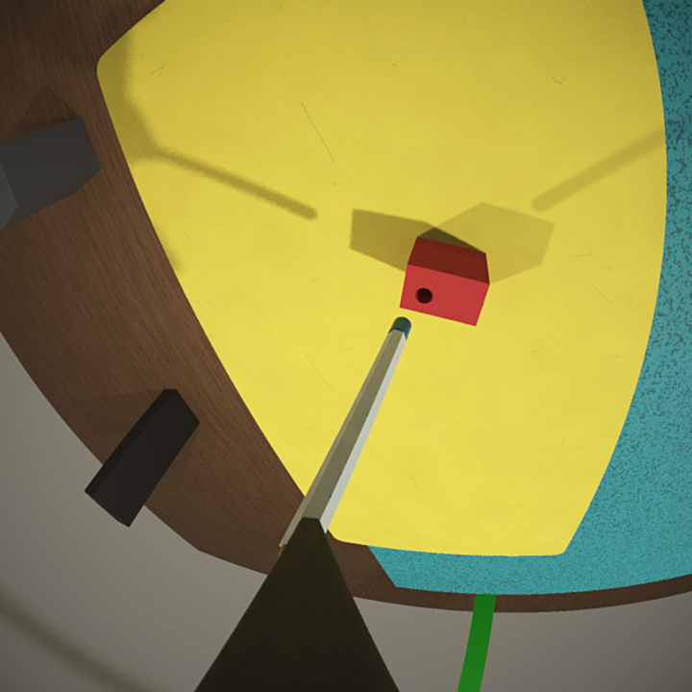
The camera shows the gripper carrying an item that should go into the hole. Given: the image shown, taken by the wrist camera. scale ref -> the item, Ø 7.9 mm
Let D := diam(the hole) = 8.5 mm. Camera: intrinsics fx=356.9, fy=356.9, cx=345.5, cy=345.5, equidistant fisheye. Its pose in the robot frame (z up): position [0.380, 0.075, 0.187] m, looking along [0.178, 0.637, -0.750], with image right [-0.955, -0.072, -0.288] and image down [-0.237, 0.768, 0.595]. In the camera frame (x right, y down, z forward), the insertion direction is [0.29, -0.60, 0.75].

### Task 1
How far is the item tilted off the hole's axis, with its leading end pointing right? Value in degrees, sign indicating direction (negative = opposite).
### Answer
+3.4
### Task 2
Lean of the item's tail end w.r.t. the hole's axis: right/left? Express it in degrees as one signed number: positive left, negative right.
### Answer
+3.4
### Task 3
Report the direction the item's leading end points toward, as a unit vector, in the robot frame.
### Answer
[-0.06, 0.09, -0.99]
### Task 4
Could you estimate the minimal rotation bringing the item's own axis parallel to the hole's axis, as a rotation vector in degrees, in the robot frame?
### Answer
[-5, -3, 0]
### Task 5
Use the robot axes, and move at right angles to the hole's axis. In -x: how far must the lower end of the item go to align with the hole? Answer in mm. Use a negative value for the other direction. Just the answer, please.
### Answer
+6
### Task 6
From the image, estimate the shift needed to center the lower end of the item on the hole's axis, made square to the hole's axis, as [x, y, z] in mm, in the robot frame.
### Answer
[-6.0, 0.2, 0.0]
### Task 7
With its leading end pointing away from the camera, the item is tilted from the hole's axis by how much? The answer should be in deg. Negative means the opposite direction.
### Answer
+4.8
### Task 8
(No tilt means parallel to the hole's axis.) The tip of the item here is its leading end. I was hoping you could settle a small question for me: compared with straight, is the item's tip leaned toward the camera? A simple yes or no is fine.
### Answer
No
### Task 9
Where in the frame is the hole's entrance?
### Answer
(424, 295)
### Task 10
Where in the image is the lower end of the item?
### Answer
(402, 324)
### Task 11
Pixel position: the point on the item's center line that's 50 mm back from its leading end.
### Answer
(368, 401)
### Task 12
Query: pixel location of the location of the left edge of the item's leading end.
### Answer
(396, 322)
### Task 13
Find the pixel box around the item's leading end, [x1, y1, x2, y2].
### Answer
[395, 317, 409, 330]
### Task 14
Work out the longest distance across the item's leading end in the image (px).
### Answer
14 px
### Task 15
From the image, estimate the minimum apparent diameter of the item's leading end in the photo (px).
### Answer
12 px
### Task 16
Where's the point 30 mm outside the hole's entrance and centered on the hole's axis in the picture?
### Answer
(415, 331)
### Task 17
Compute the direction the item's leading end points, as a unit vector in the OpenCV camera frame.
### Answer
[0.33, -0.51, 0.79]
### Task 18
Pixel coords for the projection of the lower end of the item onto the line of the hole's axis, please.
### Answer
(416, 327)
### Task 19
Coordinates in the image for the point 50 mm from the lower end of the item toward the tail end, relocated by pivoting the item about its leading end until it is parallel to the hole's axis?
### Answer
(375, 413)
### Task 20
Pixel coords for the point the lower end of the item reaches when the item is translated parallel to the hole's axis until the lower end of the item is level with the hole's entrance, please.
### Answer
(411, 292)
